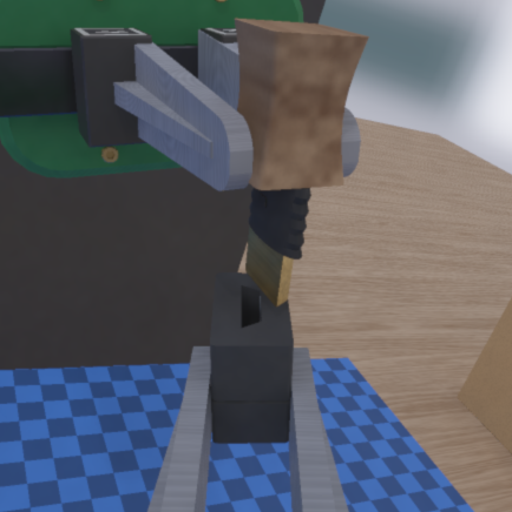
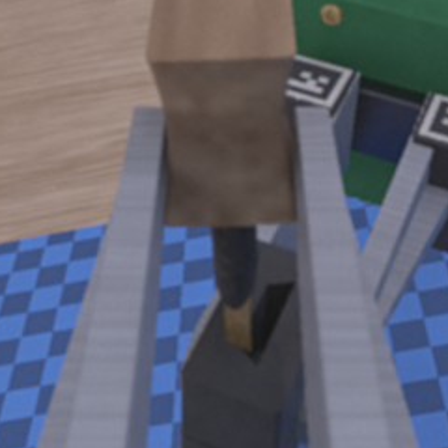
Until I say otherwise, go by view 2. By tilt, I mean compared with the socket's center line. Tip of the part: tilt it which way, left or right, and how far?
5° to the left

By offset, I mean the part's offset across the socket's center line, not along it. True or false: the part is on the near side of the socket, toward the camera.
True

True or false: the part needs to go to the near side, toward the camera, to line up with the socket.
False

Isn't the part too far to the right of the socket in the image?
No

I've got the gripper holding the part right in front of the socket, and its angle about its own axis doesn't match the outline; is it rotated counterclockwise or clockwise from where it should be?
It's rotated 23° counterclockwise from where it should be.

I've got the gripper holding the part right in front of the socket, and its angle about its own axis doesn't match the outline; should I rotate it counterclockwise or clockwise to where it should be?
Rotate it 23° clockwise.

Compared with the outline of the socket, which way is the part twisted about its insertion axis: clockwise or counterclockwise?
It's twisted counterclockwise.
